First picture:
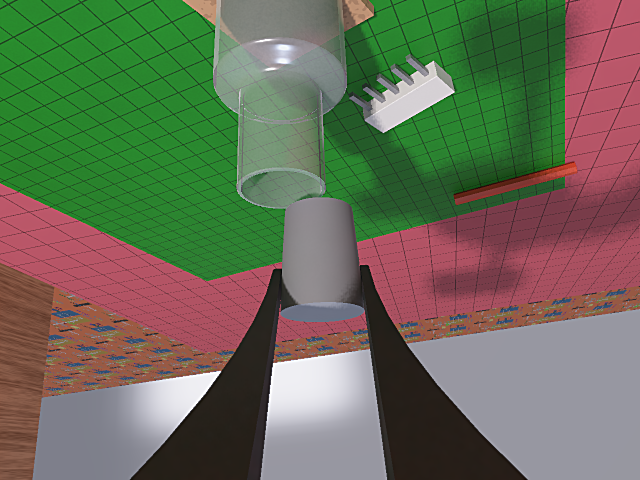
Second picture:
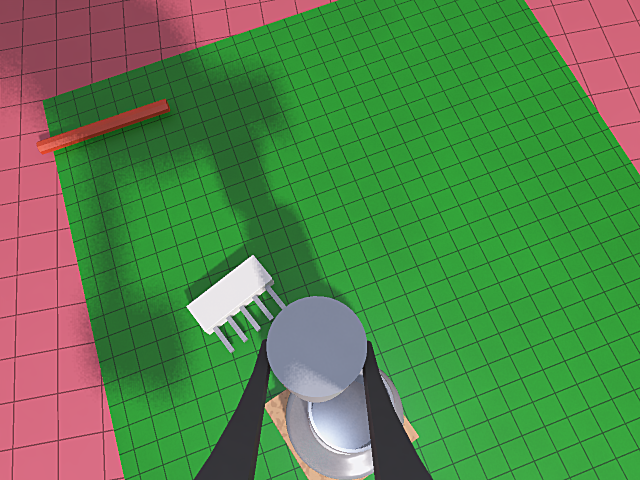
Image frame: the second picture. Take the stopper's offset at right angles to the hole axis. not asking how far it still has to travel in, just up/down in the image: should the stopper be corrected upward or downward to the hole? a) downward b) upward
a

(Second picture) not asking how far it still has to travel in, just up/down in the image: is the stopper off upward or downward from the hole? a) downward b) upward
b

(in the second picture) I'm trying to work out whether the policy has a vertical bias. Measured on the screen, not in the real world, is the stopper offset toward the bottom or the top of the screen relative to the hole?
Top

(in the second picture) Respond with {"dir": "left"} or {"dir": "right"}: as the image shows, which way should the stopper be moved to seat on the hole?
{"dir": "right"}
